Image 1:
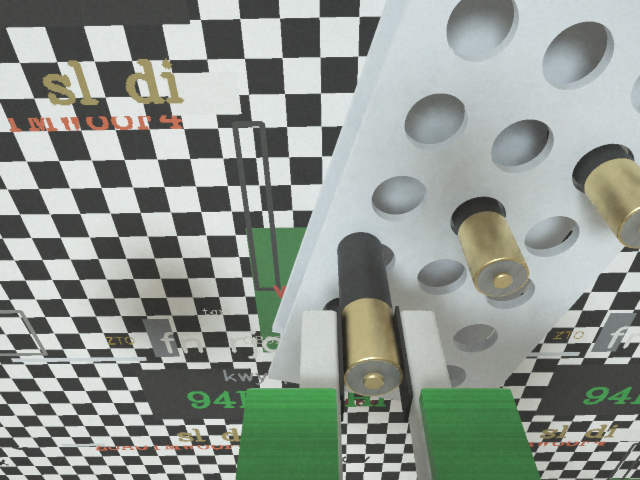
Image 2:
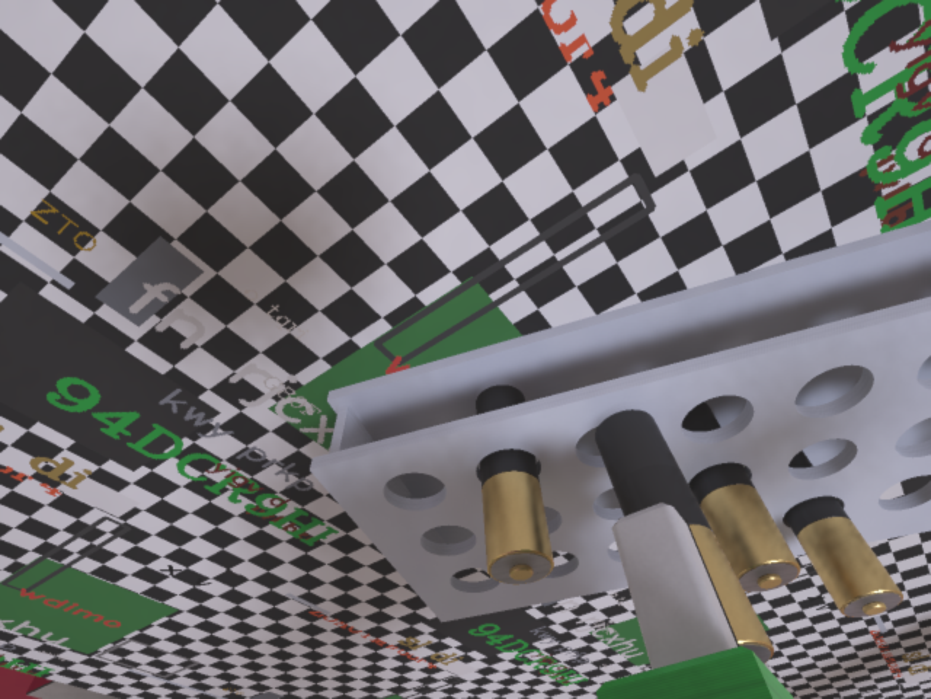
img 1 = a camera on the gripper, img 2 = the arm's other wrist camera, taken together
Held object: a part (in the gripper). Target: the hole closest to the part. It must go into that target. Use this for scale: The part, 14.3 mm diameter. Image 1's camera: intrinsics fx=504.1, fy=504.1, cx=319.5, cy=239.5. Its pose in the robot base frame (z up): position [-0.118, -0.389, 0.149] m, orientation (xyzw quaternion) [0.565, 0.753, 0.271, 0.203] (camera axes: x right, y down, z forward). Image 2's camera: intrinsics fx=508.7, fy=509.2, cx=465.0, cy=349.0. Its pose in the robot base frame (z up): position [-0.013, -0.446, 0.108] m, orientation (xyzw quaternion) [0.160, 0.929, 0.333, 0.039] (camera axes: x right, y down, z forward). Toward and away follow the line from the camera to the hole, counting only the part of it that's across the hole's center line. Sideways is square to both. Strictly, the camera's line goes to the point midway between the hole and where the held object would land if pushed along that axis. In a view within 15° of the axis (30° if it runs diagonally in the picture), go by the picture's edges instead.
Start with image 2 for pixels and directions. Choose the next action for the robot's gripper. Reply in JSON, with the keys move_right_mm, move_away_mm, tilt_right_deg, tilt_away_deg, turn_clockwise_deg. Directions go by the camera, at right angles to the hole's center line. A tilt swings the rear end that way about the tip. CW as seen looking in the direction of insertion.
{"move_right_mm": -4.6, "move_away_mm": 4.8, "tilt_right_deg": -3, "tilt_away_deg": 1, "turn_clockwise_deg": 0}
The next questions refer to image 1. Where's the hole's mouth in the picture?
x=370, y=261
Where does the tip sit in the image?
x=359, y=249
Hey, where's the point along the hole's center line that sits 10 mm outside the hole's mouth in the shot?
x=372, y=283
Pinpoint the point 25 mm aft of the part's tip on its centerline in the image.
x=365, y=304
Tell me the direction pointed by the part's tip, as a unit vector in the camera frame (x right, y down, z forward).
[0.00, -0.59, 0.80]
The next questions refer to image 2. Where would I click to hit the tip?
x=624, y=430
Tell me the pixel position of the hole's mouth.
x=609, y=446
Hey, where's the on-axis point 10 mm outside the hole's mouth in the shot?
x=620, y=480
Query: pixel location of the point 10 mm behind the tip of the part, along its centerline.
x=639, y=463
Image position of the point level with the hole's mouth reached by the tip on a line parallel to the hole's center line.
x=623, y=428
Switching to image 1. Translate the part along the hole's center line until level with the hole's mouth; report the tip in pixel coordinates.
x=359, y=248
